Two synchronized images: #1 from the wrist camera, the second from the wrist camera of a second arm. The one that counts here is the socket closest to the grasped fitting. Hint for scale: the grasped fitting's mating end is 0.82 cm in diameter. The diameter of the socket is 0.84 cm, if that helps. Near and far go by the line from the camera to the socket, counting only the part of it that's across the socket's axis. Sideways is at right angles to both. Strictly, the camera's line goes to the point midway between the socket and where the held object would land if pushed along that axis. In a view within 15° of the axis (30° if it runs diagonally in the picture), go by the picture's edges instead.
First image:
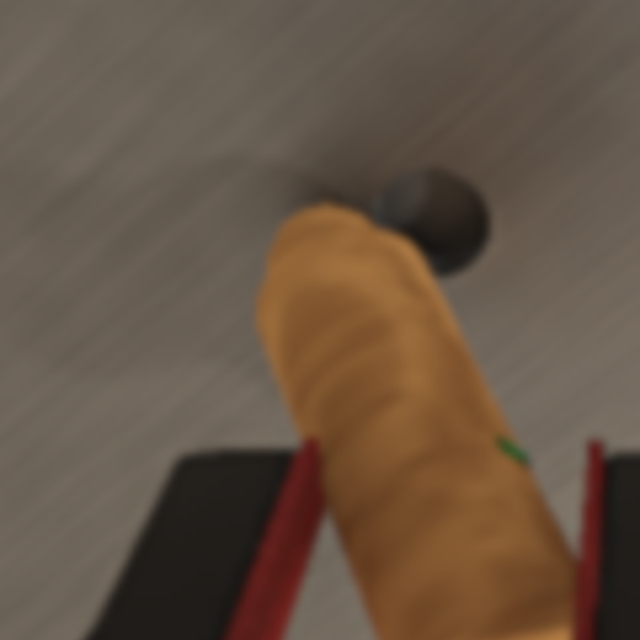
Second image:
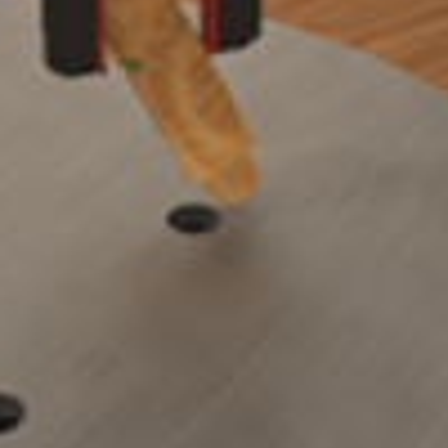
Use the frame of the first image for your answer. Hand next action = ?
Tilt the grasped fitting's tail end 28° to the left and 5° toward the viewer, pivoting on its tip. Move the grasped fitting 6.7 mm to the right and 3.2 mm toward the viewer. Then push it straight in.
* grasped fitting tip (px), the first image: [318, 244]
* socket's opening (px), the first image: [431, 223]
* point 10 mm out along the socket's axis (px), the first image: [413, 282]
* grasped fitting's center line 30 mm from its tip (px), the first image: [456, 552]
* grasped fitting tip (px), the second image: [239, 191]
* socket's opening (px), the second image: [193, 218]
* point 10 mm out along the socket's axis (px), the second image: [193, 162]
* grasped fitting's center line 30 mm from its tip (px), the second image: [145, 26]
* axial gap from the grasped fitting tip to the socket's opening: 3.2 mm
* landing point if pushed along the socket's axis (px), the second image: [239, 208]
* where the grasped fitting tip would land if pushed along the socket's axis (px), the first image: [327, 227]
